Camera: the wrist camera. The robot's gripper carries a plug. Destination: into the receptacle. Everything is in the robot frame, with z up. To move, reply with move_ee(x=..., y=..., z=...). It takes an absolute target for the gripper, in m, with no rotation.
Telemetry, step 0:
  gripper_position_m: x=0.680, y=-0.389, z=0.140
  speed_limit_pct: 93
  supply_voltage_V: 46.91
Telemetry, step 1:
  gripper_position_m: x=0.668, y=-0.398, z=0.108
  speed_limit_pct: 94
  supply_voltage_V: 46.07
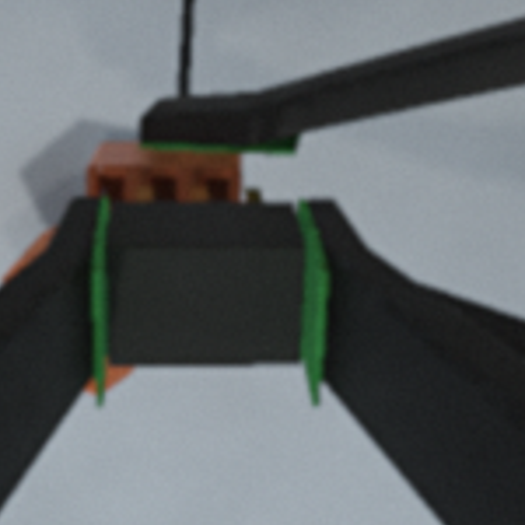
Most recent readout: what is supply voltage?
46.07 V
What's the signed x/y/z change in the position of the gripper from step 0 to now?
x=-0.012, y=-0.009, z=-0.032
